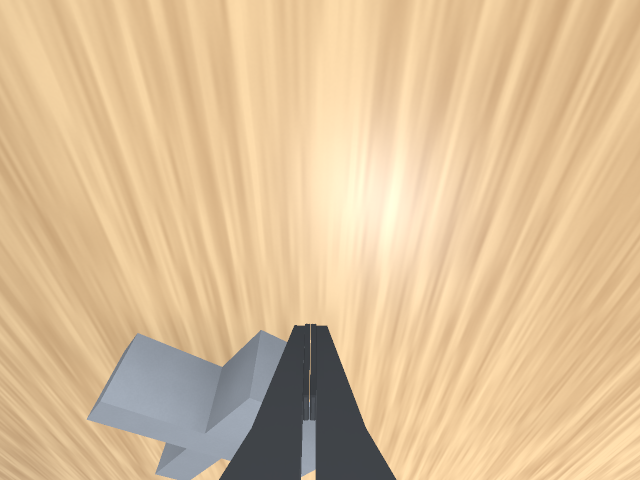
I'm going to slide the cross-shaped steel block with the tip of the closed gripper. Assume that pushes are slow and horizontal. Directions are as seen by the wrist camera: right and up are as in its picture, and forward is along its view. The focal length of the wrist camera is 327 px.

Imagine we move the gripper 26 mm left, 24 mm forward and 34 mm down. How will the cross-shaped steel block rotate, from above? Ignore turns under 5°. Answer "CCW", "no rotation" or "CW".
no rotation
